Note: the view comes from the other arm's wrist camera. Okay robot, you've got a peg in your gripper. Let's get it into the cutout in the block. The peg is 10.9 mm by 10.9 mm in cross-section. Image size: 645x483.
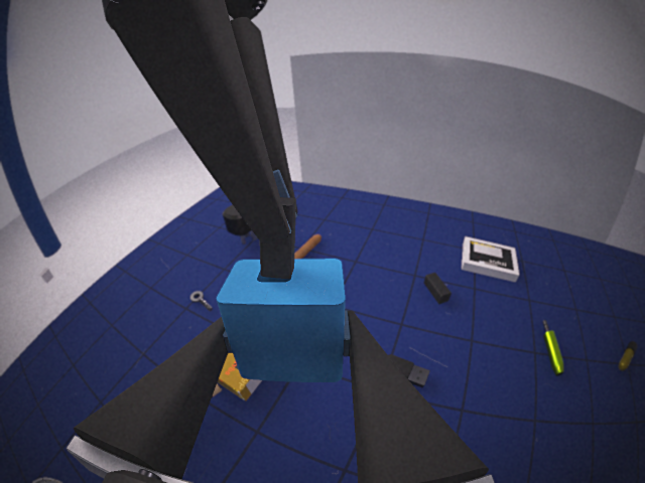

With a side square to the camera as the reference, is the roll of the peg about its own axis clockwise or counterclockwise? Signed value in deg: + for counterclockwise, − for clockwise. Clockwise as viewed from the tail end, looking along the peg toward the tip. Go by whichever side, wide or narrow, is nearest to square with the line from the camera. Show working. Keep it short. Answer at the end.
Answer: Across its tip, its midline runs from (263, 269) to (292, 272)
Square to the camera, that would run from (262, 270) to (293, 270)
So it's rolled about 11° clockwise
Answer: -11
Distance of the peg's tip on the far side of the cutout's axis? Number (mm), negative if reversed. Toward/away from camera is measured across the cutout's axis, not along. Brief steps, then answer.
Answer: Tip at (278, 270), cutout at (275, 272)
Gap along the axis ≈ 1.5 mm
Pushed straight in, it lands at (278, 274)
Its miss has a component of 1.6 px closer to the camera
Scale that way ≈ 1.41 px/mm
Offset = 1.6 / 1.41 = 1.1 mm
Answer: -1.1
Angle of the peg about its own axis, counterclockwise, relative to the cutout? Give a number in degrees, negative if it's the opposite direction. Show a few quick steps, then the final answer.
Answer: Across its tip, its midline runs from (263, 269) to (292, 272)
Matched to the cutout, that would run from (263, 269) to (293, 271)
So it's rolled about 2° clockwise
Answer: -2
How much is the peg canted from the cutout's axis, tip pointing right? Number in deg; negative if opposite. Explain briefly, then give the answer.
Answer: Tip at (278, 270)
10 mm back along its center line: (277, 245)
If it were straight, that would be at (275, 245)
The difference has a component of 2.9 px right
At about 2.88 px/mm, that's 2.9 / 2.88 = 1.0 mm
Its tail end leans asin(1.0 / 10) = 6° that way, so its tip points left
Answer: -6
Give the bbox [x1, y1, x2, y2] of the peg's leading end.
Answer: [259, 262, 295, 279]
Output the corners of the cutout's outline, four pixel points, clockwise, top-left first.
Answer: (262, 264), (294, 264), (290, 282), (255, 282)
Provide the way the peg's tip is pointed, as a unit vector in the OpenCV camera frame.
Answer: [-0.05, 0.94, 0.34]
